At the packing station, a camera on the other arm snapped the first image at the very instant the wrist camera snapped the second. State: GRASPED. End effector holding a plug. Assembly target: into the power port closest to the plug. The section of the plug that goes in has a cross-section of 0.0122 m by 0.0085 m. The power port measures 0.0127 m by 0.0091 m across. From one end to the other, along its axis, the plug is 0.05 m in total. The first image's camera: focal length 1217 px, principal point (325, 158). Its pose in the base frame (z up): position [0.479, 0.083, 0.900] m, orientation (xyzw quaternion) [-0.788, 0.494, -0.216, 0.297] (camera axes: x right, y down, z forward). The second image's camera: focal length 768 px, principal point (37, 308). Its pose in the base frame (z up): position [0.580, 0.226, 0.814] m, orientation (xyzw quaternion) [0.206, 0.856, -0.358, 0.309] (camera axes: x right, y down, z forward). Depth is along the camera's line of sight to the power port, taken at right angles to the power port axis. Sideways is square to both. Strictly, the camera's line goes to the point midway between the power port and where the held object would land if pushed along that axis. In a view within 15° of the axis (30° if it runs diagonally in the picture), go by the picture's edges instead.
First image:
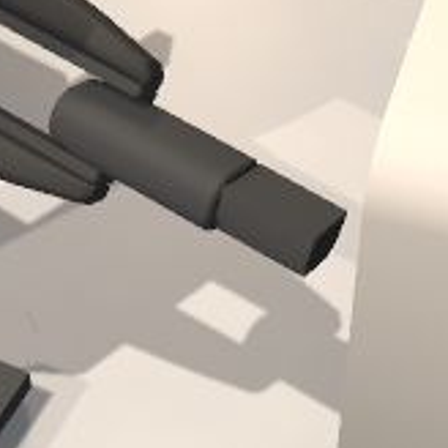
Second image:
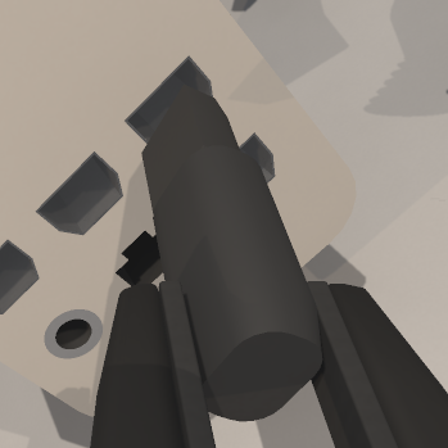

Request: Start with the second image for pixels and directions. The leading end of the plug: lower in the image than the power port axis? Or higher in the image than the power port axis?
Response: lower

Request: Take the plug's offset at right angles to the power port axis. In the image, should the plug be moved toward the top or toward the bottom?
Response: Top

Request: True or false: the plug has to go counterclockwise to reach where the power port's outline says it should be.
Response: False.

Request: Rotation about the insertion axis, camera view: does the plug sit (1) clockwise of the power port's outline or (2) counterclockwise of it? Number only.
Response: 2

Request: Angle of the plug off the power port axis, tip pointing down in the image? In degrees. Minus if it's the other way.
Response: -14.6

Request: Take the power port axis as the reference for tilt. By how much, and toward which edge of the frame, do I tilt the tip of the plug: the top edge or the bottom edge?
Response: 14.6° toward the bottom edge

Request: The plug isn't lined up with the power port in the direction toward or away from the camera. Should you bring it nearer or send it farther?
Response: Farther

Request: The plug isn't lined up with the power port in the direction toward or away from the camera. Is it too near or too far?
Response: Too near

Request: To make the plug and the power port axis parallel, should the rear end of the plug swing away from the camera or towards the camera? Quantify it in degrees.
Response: away, 5.8 degrees

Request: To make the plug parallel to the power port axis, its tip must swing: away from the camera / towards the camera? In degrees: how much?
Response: towards, 5.8 degrees

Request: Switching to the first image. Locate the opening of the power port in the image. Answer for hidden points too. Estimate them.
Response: (372, 268)

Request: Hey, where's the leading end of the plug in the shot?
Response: (324, 246)

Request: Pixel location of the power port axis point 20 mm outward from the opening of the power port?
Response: (251, 237)

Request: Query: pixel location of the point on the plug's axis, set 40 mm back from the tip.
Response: (120, 133)

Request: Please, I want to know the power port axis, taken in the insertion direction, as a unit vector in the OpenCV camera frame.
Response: [0.96, 0.23, -0.15]

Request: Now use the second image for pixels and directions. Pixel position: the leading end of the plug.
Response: (186, 129)

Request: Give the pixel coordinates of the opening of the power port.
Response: (174, 108)

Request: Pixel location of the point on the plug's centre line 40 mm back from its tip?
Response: (239, 312)

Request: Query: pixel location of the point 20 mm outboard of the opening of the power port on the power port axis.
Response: (231, 160)

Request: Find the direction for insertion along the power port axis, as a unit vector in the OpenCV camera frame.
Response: [-0.24, -0.56, 0.79]

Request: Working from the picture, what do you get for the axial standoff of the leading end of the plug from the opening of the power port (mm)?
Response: 8.2 mm

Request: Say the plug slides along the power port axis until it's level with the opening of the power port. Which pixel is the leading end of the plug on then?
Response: (165, 109)

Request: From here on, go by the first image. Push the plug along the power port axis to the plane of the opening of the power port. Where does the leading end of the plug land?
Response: (374, 259)
